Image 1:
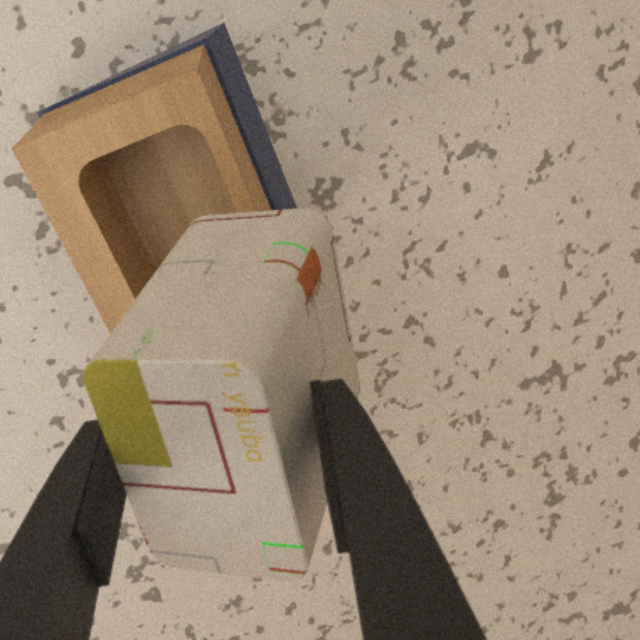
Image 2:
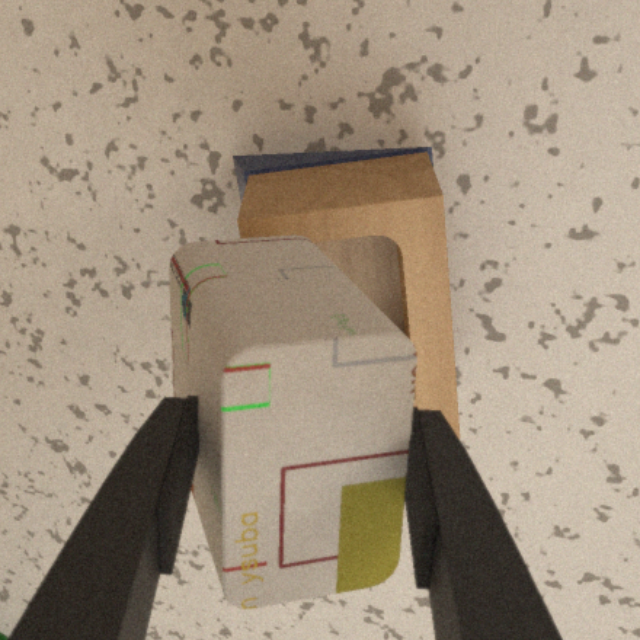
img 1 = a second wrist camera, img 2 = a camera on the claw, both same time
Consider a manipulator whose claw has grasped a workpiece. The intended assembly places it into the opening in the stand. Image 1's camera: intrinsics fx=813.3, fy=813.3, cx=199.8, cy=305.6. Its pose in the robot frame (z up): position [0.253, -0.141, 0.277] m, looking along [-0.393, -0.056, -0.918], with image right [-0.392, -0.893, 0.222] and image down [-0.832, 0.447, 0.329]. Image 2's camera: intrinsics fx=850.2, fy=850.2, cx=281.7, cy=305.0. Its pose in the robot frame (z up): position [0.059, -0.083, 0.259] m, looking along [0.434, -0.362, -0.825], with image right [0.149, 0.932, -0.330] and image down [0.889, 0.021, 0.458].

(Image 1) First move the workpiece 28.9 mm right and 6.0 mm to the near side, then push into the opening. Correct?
Not yet. That move goes the wrong way. Swing the workpiece's tail end 16 degrees right and 9 degrees to the near side, pivoting on its leading end. Twist it 10 degrees counterclockwise, as seen from its tail end. Move the workpiece 28.9 mm left and 6.0 mm to the near side. Then guide it straight in.
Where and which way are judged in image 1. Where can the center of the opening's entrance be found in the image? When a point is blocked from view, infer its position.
[175, 236]
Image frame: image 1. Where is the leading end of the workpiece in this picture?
[276, 311]
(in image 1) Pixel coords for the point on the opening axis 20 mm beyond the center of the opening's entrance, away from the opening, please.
[169, 263]
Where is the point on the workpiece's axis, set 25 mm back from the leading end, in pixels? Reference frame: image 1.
[248, 369]
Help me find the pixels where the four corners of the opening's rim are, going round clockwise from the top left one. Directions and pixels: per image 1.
[69, 169], [196, 116], [274, 299], [156, 342]
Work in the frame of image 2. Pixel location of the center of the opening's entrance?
[342, 334]
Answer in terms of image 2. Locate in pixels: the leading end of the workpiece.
[244, 346]
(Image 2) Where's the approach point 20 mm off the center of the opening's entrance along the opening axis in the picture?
[343, 368]
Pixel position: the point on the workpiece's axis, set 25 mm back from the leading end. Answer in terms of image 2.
[269, 391]
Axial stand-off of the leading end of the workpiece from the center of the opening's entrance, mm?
33.8 mm
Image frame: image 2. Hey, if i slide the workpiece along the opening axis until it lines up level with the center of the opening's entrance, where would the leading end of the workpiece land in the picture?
[254, 290]
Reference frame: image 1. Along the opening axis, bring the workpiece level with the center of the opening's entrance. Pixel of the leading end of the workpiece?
[272, 260]
